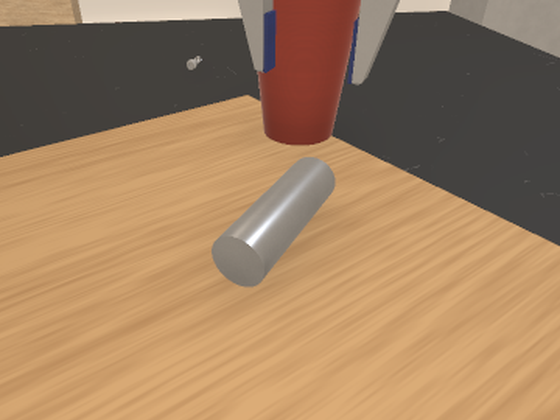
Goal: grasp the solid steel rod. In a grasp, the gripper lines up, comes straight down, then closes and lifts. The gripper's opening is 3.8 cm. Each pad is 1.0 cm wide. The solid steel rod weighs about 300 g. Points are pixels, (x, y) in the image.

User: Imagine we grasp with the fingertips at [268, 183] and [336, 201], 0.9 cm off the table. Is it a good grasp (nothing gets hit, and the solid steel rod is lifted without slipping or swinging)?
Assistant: Yes.
